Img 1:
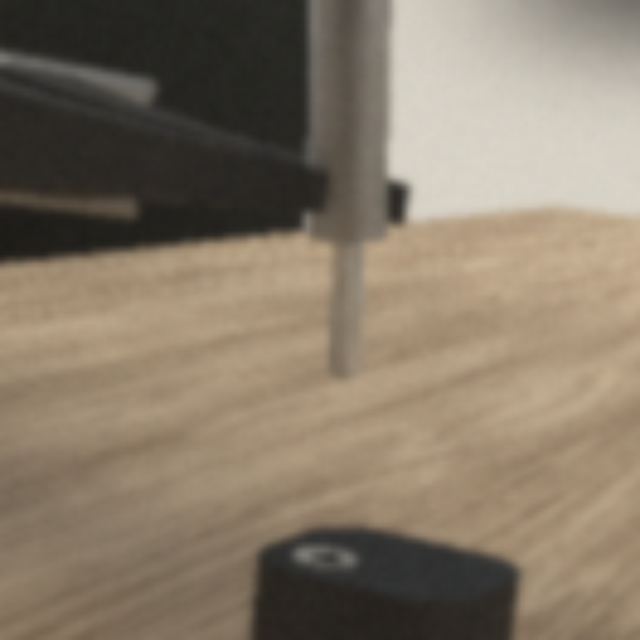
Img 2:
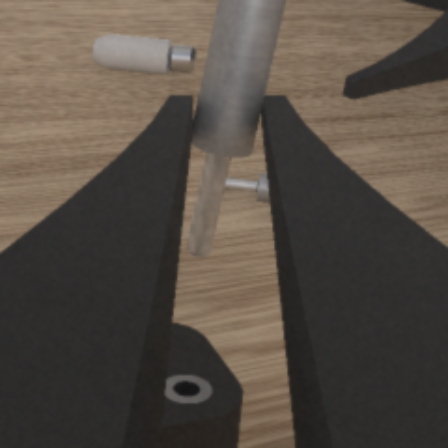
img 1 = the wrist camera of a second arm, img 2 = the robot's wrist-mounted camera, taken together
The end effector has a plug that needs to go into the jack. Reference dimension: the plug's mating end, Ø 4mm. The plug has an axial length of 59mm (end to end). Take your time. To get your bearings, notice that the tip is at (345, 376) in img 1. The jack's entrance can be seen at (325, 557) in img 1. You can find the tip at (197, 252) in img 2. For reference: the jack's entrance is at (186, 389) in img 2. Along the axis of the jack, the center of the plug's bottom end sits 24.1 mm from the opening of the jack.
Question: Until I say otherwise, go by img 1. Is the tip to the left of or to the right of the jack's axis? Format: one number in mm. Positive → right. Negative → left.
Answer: 0
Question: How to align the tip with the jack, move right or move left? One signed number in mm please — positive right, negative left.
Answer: 0
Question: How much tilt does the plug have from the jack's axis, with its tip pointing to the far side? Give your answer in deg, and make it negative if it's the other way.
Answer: 5
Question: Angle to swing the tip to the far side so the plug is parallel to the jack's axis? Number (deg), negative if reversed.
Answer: -5
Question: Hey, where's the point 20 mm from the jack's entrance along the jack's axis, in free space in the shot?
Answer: (342, 408)
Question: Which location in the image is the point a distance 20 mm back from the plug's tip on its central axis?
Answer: (347, 220)
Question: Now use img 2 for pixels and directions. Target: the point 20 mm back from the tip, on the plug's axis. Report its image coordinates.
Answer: (223, 133)
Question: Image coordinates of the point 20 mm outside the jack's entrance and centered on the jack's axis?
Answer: (195, 276)
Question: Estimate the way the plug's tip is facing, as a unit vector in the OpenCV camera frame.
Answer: [-0.20, 0.95, 0.22]
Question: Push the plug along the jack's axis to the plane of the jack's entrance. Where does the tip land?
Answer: (186, 389)
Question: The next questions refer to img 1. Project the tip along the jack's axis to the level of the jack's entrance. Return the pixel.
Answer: (326, 557)
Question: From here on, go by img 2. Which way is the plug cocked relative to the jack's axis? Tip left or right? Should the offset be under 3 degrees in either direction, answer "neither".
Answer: Left
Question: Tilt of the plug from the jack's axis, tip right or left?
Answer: Left
